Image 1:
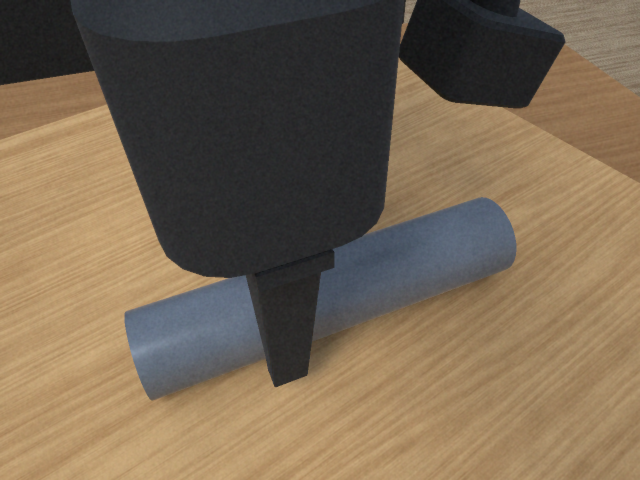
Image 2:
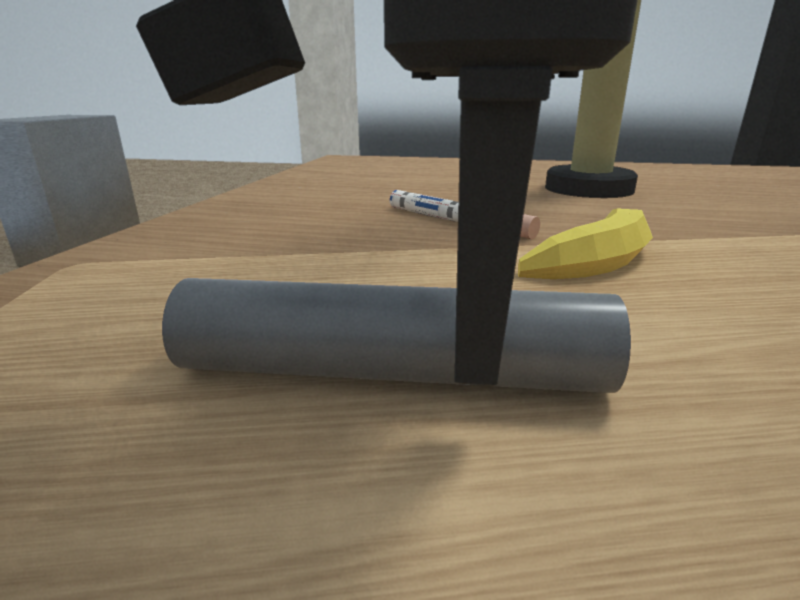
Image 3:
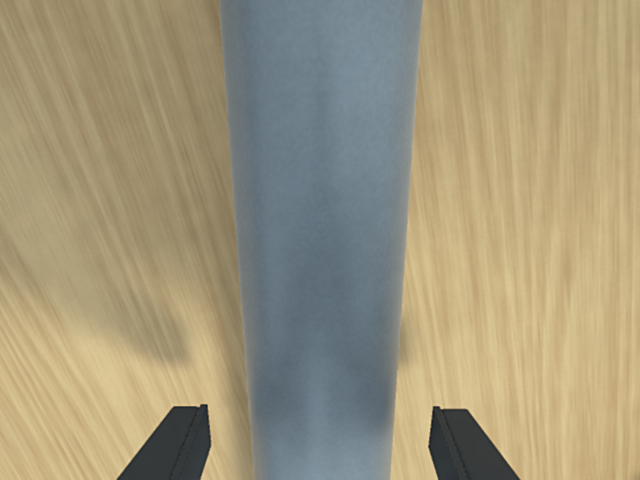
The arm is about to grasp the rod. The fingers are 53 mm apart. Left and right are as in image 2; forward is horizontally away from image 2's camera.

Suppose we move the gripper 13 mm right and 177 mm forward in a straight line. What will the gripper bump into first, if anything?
The rod
